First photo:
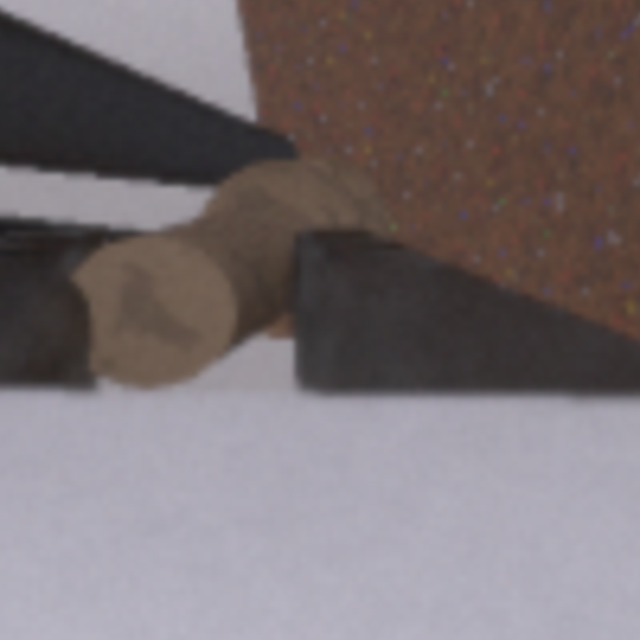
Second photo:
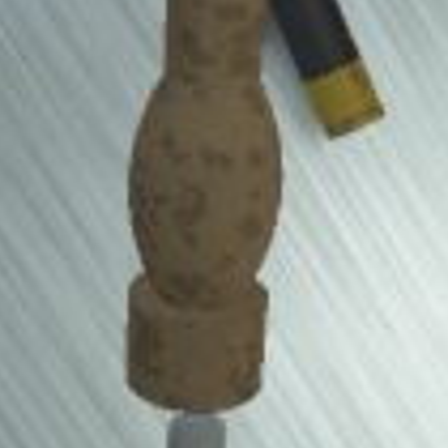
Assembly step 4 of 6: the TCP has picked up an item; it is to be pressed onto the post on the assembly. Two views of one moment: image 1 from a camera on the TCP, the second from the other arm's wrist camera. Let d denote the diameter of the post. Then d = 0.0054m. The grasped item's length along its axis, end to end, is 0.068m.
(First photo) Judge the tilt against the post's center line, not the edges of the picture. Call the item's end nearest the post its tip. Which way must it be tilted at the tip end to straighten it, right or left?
left
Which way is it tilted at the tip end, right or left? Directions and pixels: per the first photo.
right
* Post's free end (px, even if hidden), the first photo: (326, 236)
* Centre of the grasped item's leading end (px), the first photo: (316, 232)
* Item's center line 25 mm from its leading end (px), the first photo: (270, 253)
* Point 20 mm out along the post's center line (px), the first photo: (346, 252)
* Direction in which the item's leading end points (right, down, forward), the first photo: [0.18, 0.12, 0.98]
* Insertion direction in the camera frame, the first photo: [-0.01, 0.13, 0.99]
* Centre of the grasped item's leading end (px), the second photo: (193, 381)
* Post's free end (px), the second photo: (197, 418)
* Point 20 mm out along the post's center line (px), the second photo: (203, 202)
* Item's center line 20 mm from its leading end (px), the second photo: (206, 172)
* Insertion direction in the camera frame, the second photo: [-0.03, 0.96, 0.28]
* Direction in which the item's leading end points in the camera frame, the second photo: [-0.05, 0.88, 0.46]
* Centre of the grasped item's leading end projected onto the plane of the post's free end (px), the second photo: (192, 422)
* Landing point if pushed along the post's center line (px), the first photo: (313, 229)
